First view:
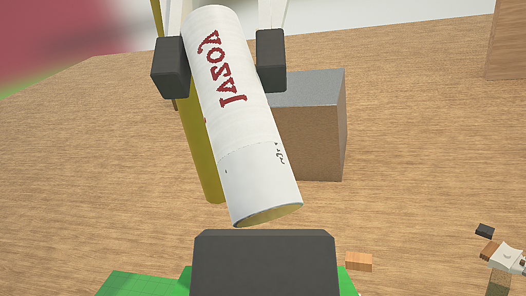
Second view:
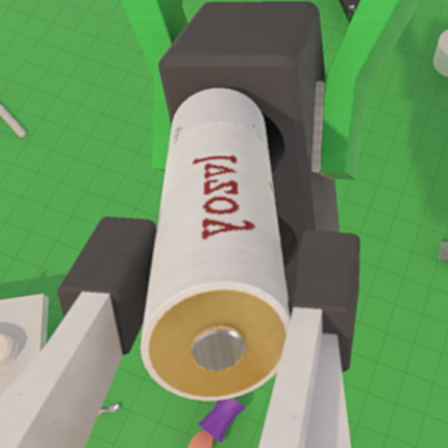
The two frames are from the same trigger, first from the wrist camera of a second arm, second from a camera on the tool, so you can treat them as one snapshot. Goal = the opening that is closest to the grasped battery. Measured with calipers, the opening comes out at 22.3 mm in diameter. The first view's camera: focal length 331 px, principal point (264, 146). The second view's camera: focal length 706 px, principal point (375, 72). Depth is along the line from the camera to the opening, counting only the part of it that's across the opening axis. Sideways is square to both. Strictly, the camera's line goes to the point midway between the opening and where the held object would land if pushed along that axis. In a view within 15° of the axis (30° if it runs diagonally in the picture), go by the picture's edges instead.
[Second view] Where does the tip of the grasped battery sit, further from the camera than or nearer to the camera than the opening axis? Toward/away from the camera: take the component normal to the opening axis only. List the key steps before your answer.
The second view: tip at (218, 129), opening at (240, 143)
The first view: tip at (268, 216), opening at (261, 246)
Let g be the gap along the axis, d the offset away from the second view's camera, and s the offset to the right in the second view
s ≈ -6.0 mm
In the second view it looks -1.0 mm out along the axis: 0.61 g + 0.79 d + 0.02 s = -1.0
In the first view it looks 8.2 mm out along the axis: 0.98 g - 0.16 d - 0.09 s = 8.2
Solving: g = 6.8 mm, d = -6.3 mm
=> nearer

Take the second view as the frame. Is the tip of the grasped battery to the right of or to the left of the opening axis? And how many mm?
6.0 mm left

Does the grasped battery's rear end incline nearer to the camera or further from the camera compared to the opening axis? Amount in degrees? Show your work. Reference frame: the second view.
Tip at (218, 129)
50 mm back along its center line: (218, 259)
If it were straight, that would be at (134, 291)
The difference has a component of 49.8 px nearer to the camera
At about 4.18 px/mm, that's 49.8 / 4.18 = 11.9 mm
Its rear end leans asin(11.9 / 50) = 14° that way, so its tip points further from the camera
=> 14° nearer
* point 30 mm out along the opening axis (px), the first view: (261, 155)
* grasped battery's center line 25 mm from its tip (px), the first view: (244, 138)
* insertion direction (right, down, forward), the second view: [0.09, -0.48, 0.87]
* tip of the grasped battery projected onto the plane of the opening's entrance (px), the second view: (226, 114)
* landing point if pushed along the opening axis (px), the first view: (269, 240)
